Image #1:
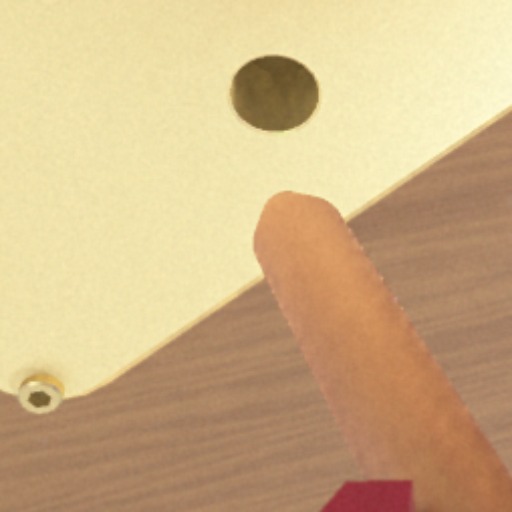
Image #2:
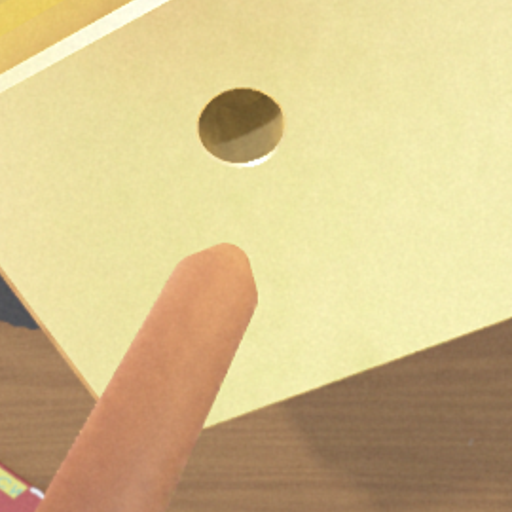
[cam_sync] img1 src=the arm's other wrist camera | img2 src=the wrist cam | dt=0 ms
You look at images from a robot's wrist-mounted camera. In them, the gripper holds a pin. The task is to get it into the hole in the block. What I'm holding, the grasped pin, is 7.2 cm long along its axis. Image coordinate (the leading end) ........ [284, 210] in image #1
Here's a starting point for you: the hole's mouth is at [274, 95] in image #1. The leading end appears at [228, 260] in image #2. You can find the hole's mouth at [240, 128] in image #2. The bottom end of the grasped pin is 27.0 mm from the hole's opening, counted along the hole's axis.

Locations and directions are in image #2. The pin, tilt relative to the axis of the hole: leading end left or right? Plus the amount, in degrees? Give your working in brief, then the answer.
Leading end at [228, 260]
30 mm back along its center line: [125, 464]
If it were straight, that would be at [246, 480]
The difference has a component of 120.7 px left
At about 12.88 px/mm, that's 120.7 / 12.88 = 9.4 mm
Its rear end leans asin(9.4 / 30) = 18° that way, so its leading end points right
So: Right, 18°
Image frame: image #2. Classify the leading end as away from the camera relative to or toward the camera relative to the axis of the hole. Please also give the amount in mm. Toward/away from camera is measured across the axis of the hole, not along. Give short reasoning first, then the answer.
Image #2: leading end at [228, 260], hole at [240, 128]
Image #1: leading end at [284, 210], hole at [274, 95]
Let g be the gap along the axis, d the offset away from image #2's camera, and s the offset to the right in image #2
s ≈ -2.8 mm
In image #2 it looks 13.2 mm out along the axis: 0.46 g + 0.89 d + 0.02 s = 13.2
In image #1 it looks 11.0 mm out along the axis: 0.47 g - 0.8 d + 0.36 s = 11.0
Solving: g = 27.1 mm, d = 0.9 mm
So: Away, 0.9 mm
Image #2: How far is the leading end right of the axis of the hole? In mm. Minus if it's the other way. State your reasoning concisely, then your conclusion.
Leading end at [228, 260], hole at [240, 128]
Gap along the axis ≈ 27.0 mm
Pushed straight in, it lands at [218, 137]
Its miss has a component of 23.4 px left
Scale that way ≈ 8.38 px/mm
Offset = 23.4 / 8.38 = 2.8 mm
So: -2.8
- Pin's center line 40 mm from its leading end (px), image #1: [439, 483]
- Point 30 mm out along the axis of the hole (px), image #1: [257, 243]
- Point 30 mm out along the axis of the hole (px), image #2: [258, 268]
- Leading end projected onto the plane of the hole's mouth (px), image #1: [295, 83]
